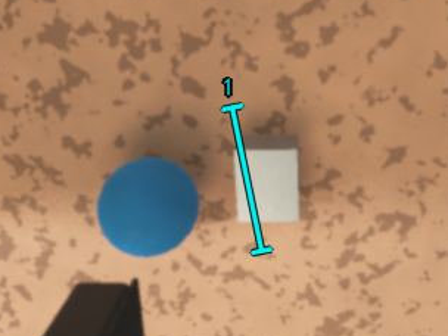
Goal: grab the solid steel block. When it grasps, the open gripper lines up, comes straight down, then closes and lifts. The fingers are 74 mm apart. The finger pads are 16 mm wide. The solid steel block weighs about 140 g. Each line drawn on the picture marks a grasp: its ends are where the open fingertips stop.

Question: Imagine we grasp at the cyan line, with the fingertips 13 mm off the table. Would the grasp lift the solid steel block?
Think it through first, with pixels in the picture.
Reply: Open fingertips: (232, 107) and (261, 250)
Way in: clear.
The fingers overlap it by 5 mm from their tips.
Width at the pads: 37 mm
Once gripped, the pads press on it head-on.
Weight: about 140 g
Center of mass: (268, 178), 9 mm horizontally from the middle of where it's gripped
The pads can hold that.
Answer: Yes.
